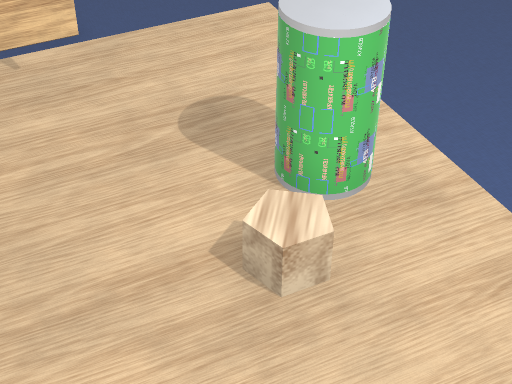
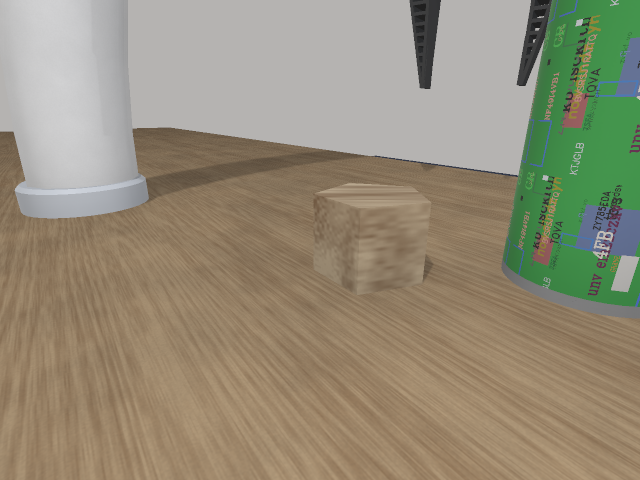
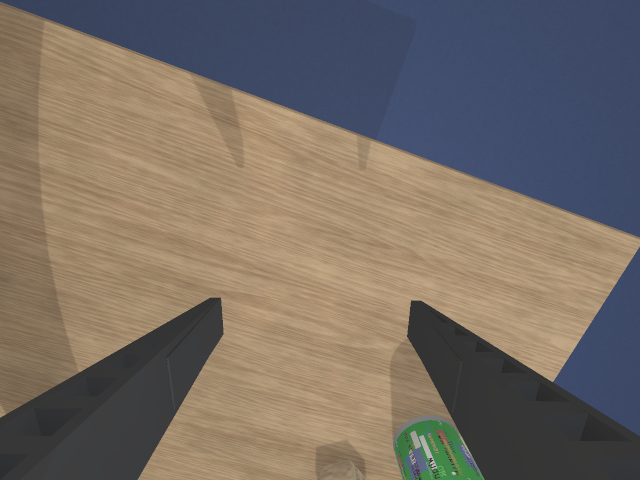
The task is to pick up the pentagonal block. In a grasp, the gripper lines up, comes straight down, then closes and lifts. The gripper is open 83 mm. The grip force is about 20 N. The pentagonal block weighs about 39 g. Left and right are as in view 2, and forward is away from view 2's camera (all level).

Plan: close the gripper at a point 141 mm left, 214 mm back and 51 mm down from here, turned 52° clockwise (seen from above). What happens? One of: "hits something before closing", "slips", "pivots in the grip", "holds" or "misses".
misses
